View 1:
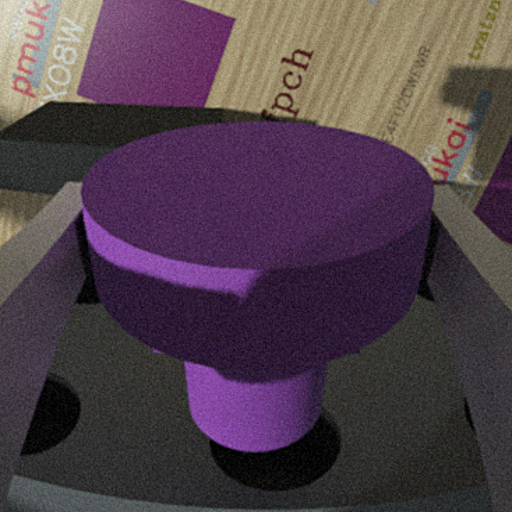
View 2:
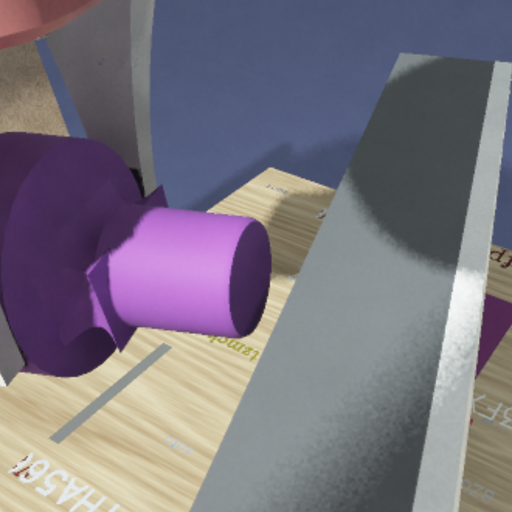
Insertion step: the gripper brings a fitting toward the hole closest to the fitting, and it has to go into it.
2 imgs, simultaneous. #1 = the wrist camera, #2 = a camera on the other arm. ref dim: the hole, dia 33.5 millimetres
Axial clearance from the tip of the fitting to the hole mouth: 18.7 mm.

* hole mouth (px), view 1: [275, 438]
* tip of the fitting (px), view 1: [255, 403]
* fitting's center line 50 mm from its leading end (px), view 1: [257, 212]
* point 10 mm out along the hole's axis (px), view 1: [277, 415]
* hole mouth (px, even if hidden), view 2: [334, 284]
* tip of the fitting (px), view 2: [251, 279]
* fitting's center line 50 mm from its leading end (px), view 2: [53, 255]
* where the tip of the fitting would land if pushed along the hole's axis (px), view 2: [328, 288]
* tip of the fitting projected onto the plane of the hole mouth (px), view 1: [254, 447]
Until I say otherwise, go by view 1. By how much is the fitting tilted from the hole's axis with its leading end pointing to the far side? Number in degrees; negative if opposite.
0
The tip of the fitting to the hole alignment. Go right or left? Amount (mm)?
right, 5.2 mm
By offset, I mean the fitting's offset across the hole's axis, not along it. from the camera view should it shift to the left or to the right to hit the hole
to the right
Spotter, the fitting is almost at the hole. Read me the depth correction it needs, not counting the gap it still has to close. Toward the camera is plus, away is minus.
-3.4 mm
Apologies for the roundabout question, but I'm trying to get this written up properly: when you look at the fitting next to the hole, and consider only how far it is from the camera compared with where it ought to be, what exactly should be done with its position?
Move it farther from the camera
